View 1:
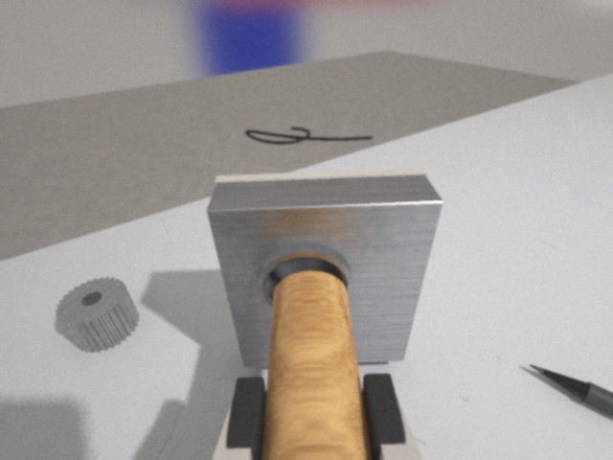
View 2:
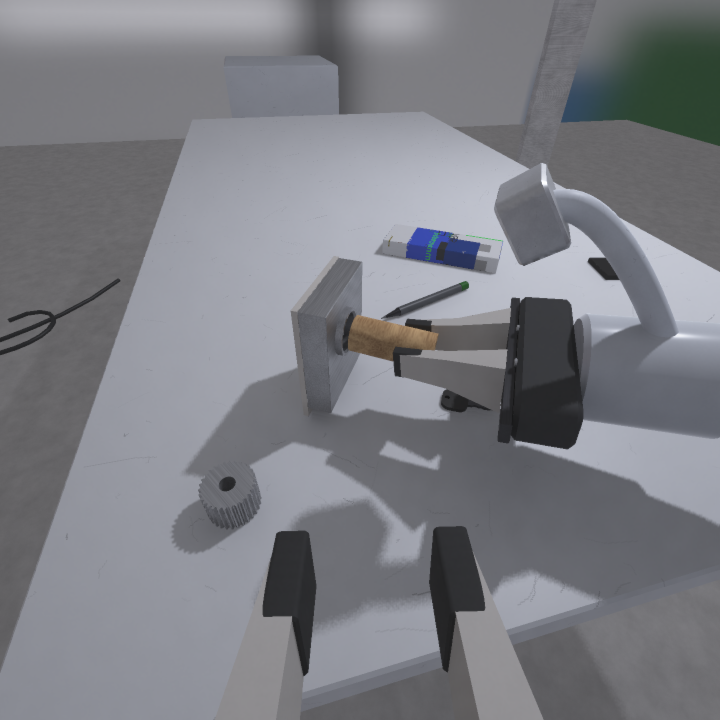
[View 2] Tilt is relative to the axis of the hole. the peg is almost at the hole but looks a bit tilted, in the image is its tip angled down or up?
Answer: its tip is angled up.
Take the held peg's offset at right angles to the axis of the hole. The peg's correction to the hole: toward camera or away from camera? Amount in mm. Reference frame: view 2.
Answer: Toward camera, 2.1 mm.
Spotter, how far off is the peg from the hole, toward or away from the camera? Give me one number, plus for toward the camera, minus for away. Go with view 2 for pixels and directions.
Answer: -2.1 mm
